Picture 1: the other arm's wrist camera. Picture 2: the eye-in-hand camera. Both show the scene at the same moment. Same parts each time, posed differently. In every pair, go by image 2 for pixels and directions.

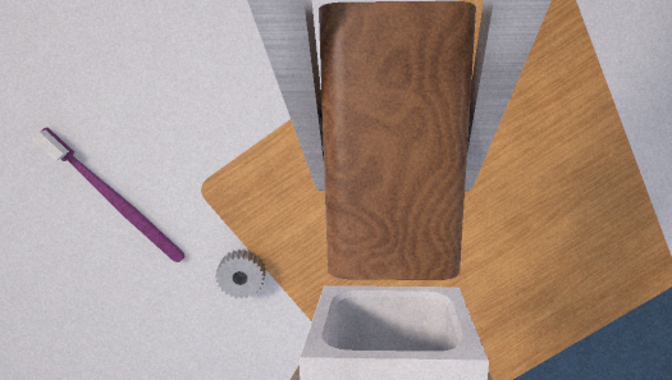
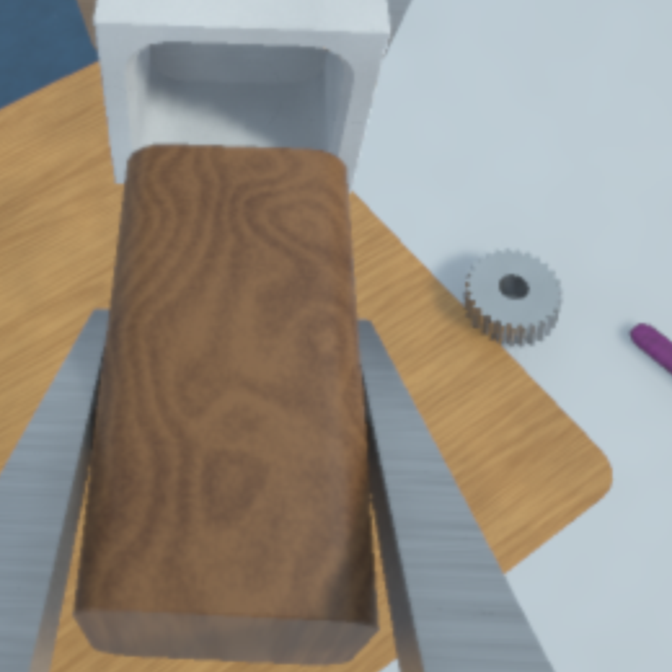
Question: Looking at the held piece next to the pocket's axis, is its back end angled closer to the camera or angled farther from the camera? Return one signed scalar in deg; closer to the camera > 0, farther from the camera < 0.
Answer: 0
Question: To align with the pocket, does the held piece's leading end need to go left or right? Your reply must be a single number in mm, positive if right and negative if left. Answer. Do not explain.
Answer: 0.0
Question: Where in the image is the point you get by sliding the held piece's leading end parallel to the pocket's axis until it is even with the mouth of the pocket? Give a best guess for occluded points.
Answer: (236, 116)

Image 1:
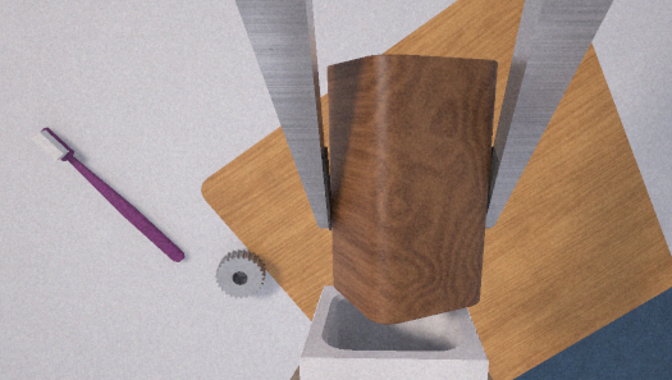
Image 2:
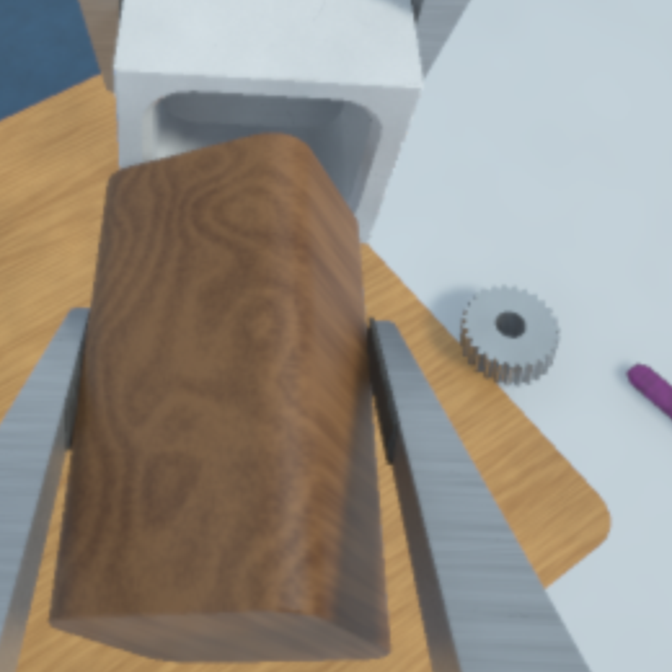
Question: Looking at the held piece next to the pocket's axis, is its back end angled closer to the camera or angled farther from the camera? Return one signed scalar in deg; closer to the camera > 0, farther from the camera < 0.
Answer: -1
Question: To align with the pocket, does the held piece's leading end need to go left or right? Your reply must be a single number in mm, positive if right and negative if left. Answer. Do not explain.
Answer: 4.4
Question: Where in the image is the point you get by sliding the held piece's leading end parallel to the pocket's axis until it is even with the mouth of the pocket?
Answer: (236, 166)

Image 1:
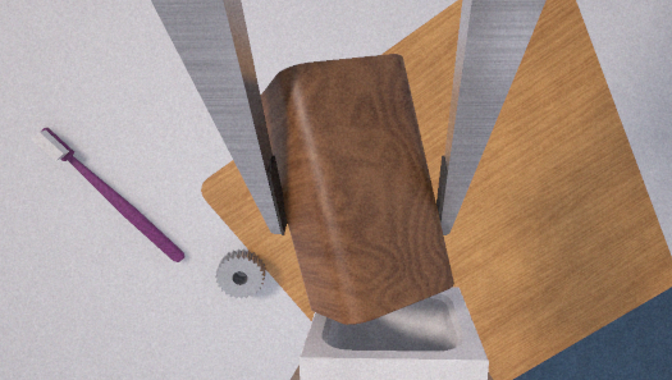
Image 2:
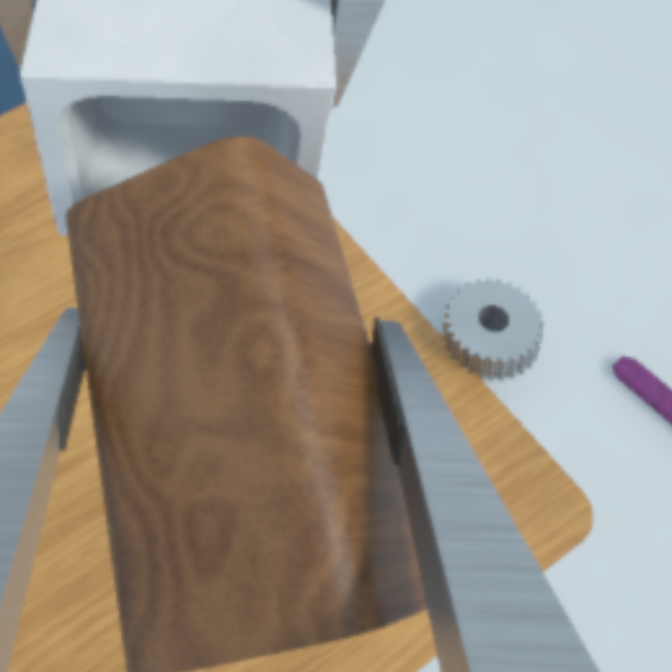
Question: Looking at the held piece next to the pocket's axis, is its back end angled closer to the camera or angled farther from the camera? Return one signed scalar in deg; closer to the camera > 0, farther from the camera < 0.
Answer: -9
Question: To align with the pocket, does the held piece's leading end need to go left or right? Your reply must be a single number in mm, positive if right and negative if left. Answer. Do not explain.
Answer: -4.5
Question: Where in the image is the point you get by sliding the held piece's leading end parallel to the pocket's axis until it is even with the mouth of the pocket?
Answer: (201, 164)

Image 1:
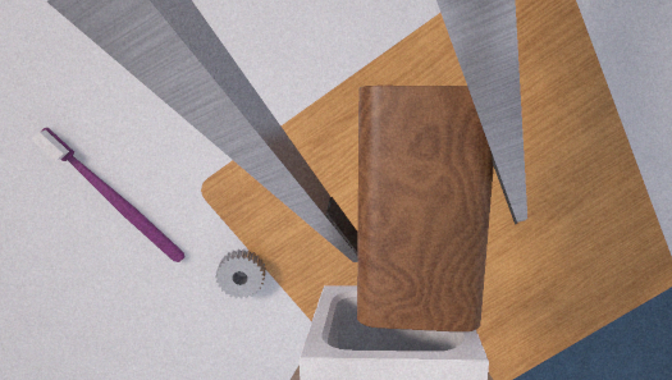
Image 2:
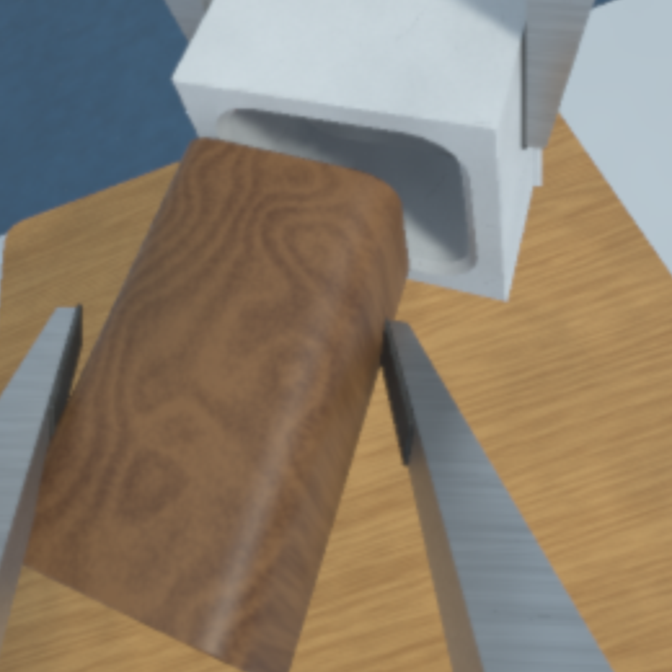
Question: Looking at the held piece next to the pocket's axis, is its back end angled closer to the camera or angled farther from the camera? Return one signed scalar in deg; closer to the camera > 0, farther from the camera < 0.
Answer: -3
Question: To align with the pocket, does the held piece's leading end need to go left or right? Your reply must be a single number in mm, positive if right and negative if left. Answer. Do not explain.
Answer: 7.9
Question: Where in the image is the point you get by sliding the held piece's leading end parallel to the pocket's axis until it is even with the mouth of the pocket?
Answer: (304, 200)

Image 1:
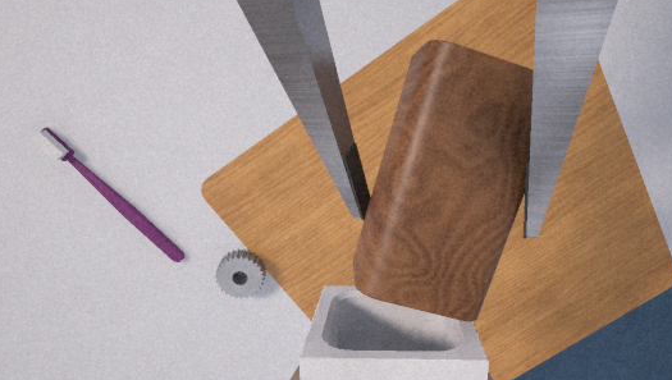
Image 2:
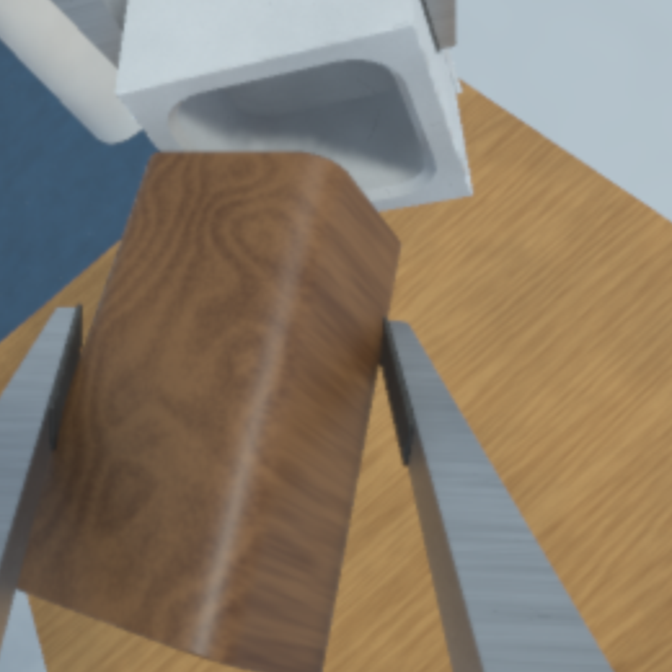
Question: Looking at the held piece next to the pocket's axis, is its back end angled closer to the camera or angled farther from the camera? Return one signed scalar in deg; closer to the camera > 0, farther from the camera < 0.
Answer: -9
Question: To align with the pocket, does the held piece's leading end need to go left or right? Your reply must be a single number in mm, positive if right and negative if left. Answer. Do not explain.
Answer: 6.5
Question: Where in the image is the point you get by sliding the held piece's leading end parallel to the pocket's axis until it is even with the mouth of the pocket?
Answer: (275, 154)

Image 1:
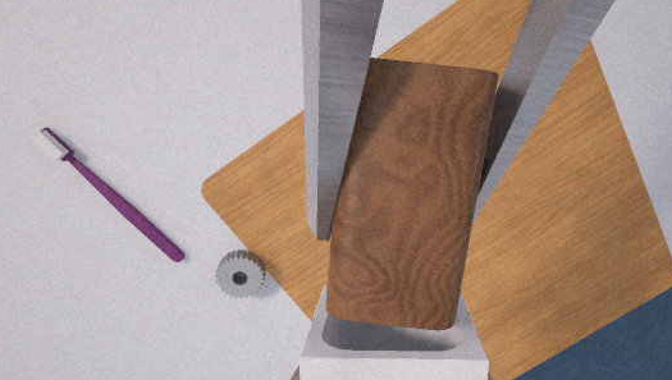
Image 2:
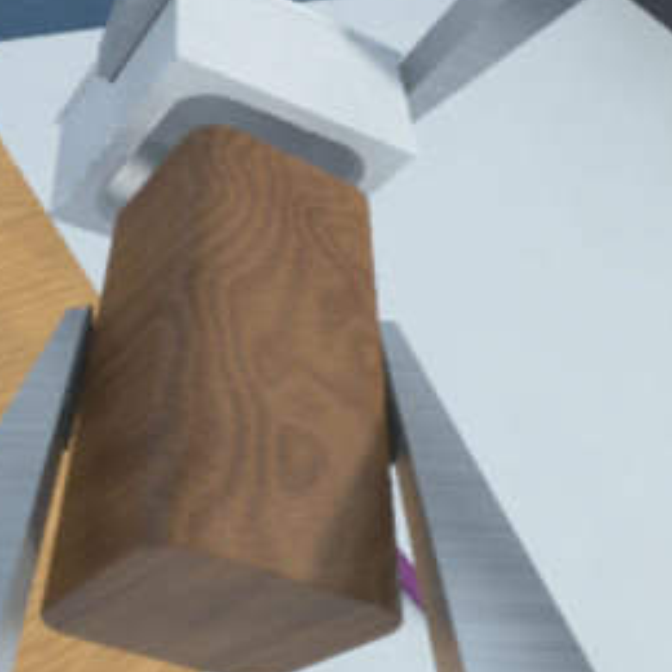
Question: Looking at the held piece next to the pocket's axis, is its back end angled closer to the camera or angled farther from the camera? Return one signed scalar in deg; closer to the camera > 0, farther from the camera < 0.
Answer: 3
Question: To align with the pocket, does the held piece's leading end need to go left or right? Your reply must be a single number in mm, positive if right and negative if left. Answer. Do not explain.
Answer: -2.3
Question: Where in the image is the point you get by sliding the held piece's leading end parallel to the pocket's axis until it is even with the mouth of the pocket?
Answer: (237, 183)
